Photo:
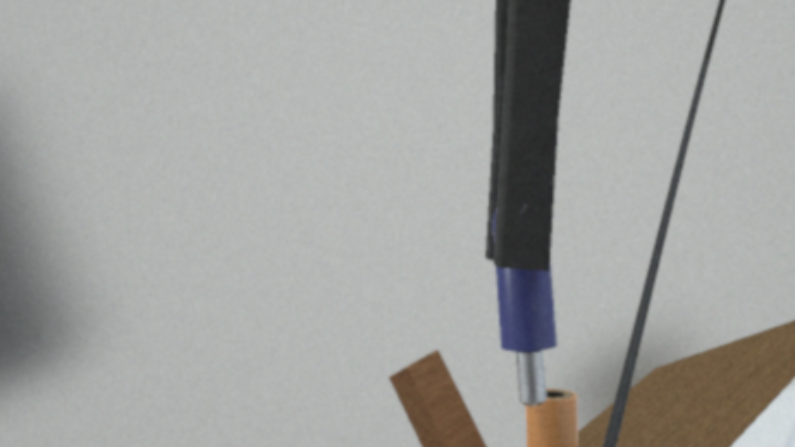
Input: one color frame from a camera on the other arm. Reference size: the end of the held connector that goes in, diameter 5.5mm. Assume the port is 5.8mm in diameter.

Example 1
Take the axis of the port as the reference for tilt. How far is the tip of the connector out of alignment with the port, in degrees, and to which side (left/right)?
3 degrees, right
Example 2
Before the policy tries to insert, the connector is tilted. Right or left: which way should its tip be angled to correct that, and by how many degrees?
Left, 3 degrees
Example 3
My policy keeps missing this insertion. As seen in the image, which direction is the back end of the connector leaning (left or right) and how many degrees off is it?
Left, 3 degrees
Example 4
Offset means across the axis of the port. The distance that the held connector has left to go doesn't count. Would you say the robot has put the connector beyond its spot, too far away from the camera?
No
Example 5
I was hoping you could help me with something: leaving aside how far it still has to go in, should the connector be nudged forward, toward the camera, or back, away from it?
back
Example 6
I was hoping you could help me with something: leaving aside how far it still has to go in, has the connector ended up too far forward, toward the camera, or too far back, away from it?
forward
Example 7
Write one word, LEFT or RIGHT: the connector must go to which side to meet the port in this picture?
RIGHT
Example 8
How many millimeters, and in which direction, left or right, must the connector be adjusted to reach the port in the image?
3.8 mm, right
